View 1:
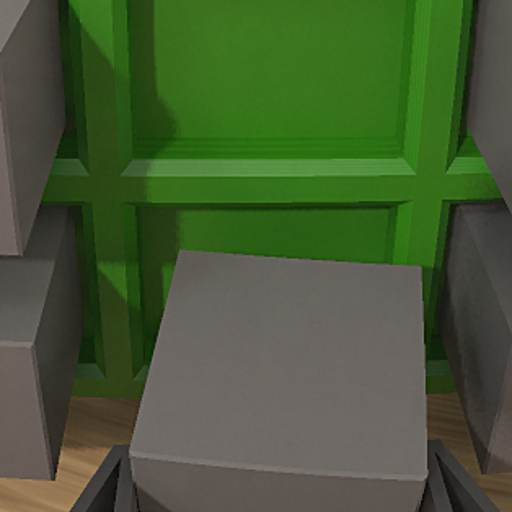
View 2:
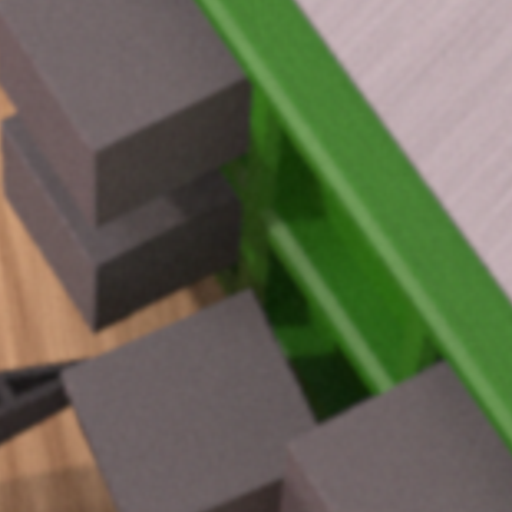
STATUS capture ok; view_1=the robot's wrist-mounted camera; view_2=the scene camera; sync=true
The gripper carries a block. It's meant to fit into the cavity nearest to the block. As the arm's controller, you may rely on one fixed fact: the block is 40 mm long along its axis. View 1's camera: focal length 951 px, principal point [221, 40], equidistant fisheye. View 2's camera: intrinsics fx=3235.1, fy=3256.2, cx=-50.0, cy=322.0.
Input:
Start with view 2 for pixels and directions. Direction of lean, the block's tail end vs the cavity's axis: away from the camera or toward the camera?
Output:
Away

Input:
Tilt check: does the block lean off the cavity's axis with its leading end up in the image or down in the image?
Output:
Down

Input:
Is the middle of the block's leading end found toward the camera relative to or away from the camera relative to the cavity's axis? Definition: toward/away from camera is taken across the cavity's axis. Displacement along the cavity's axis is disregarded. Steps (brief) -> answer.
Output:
View 2: leading end at [297, 399], cavity at [315, 365]
View 1: leading end at [296, 320], cavity at [265, 297]
Let g be the gap along the axis, d the offset away from view 2's camera, and s the offset downward in view 2
s ≈ 4.2 mm
In view 2 it looks 6.1 mm out along the axis: 0.96 g + 0.28 d = 6.1
In view 1 it looks 4.1 mm out along the axis: 0.6 g + 0.72 d + 0.35 s = 4.1
Solving: g = 7.0 mm, d = -2.2 mm
Answer: Toward

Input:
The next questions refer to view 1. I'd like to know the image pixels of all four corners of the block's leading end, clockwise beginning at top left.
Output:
[183, 249], [417, 266], [397, 380], [189, 364]

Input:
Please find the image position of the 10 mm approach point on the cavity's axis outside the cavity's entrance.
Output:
[268, 334]

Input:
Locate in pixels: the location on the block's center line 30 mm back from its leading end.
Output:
[280, 467]

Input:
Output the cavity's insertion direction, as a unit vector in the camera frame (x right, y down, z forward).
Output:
[0.00, -0.37, 0.93]

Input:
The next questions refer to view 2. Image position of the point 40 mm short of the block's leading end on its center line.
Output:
[108, 481]

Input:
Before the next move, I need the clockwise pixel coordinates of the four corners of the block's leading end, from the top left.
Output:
[253, 291], [332, 453], [341, 505], [264, 348]

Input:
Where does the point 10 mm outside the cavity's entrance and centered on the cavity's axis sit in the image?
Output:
[271, 388]

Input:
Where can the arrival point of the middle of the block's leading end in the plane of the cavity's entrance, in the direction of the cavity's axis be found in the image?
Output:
[328, 382]

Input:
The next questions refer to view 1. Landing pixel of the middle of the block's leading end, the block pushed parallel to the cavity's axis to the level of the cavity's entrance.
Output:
[293, 294]
